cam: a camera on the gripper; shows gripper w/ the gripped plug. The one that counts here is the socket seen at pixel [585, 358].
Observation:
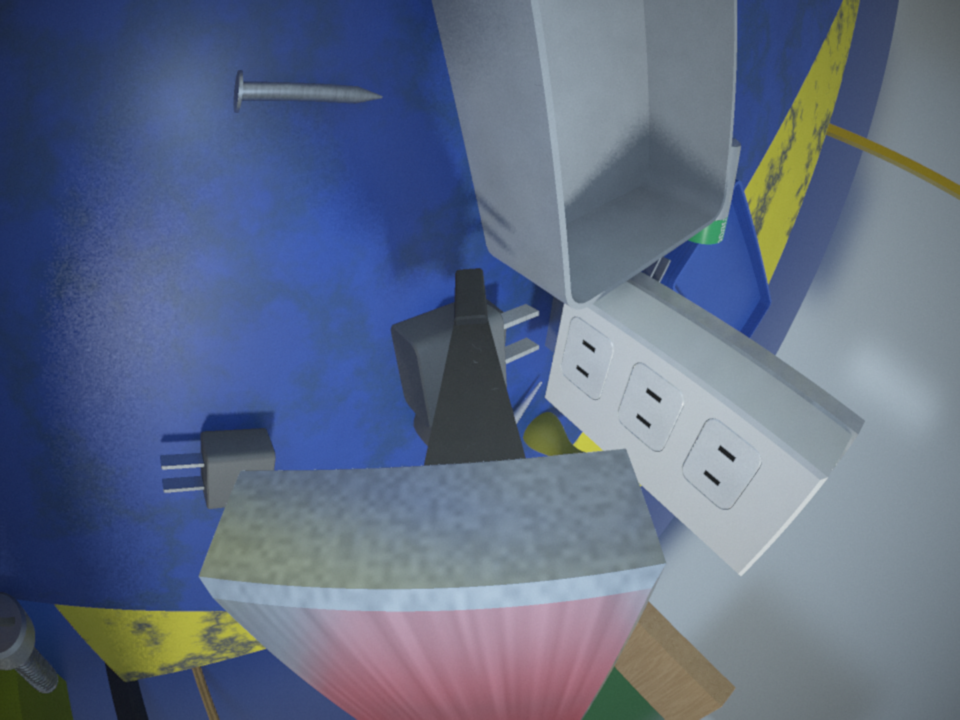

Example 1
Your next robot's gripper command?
Swing the gripped plug's tail end 3° up in the image and 4° toward the camera, pivoting on its leading end. Roll it 7° clockwise, as seen from its tail end. Shift the gripped plug 17.6 mm down in the image and 19.5 mm away from the camera. Then guide it straight in.
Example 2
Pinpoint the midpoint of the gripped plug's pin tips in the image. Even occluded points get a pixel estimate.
(533, 326)
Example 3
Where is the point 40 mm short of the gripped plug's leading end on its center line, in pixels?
(425, 371)
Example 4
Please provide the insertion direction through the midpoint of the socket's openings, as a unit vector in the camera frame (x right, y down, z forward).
[0.82, -0.29, 0.48]
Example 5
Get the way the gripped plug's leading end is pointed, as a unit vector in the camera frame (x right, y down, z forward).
[0.83, -0.36, 0.42]
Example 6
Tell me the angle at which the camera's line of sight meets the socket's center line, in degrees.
49°
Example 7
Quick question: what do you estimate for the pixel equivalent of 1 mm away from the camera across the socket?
1.6
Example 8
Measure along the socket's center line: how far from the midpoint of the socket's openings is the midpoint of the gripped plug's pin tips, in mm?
33.2 mm
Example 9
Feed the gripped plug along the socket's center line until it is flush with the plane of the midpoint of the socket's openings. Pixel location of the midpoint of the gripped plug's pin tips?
(601, 303)
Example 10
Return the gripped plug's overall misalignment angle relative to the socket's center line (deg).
5°
